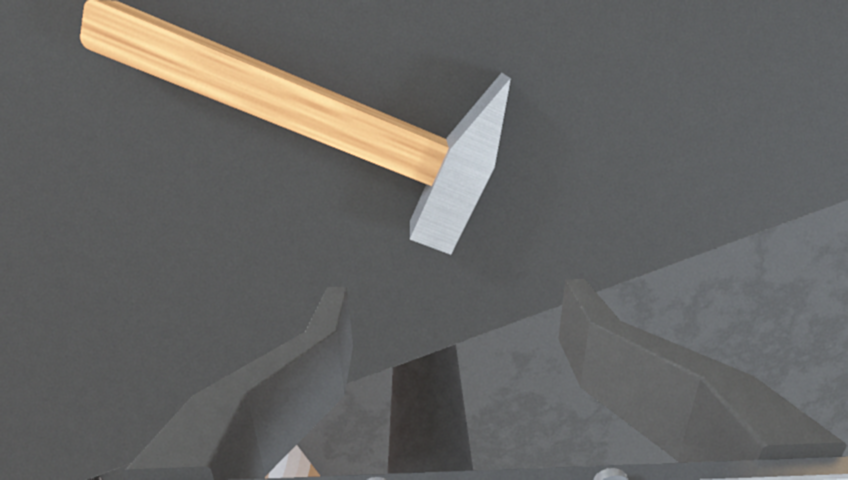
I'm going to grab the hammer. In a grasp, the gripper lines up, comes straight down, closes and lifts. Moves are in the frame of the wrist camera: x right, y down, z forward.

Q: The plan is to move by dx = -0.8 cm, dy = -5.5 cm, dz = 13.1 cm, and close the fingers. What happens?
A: A finger hits the hammer on the way in.
